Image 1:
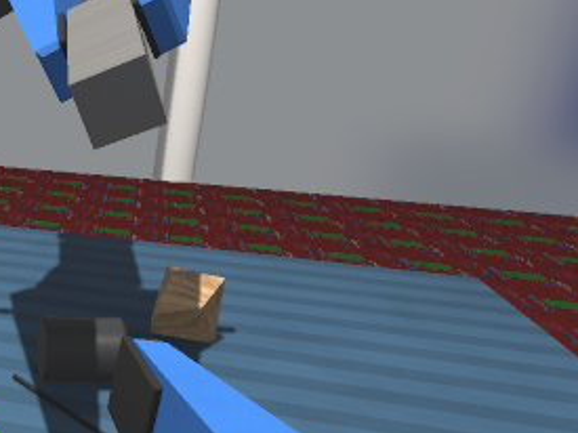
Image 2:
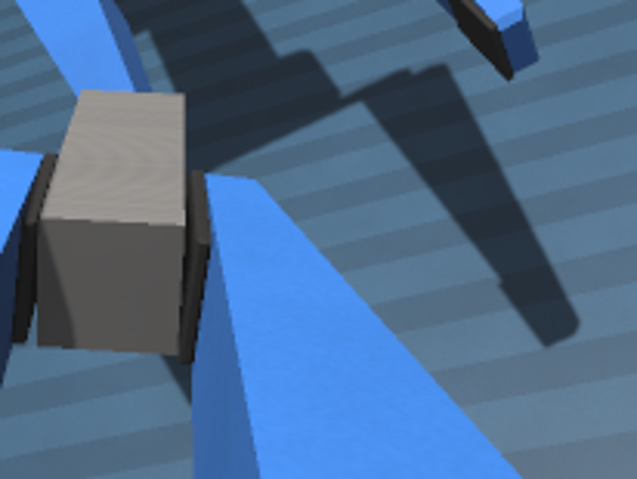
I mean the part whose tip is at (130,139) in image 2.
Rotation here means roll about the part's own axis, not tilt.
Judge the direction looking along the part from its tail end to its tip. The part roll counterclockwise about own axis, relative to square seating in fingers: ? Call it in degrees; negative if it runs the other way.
4

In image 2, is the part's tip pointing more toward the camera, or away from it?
Away
